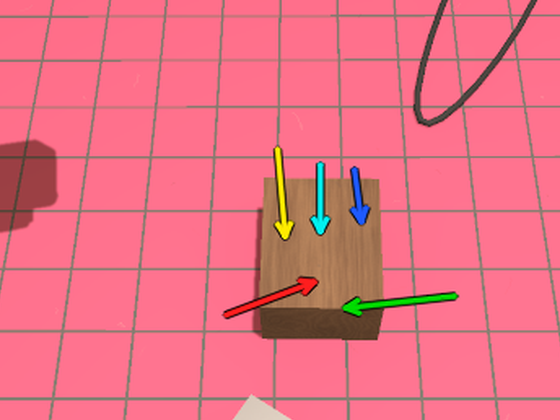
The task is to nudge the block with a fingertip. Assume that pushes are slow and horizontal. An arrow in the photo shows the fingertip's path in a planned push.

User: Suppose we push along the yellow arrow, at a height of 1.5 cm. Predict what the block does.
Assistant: It slides, and turns counterclockwise by about 30° (seen from above).
